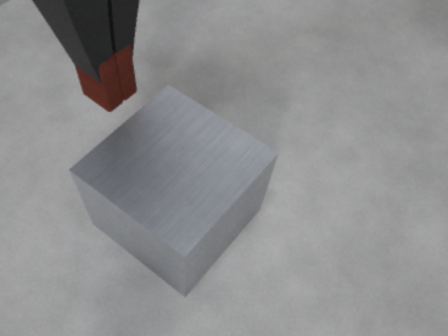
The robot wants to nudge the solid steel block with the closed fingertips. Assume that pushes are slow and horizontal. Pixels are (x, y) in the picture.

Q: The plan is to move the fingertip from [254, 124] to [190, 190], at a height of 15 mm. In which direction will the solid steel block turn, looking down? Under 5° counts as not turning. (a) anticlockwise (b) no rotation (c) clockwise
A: b
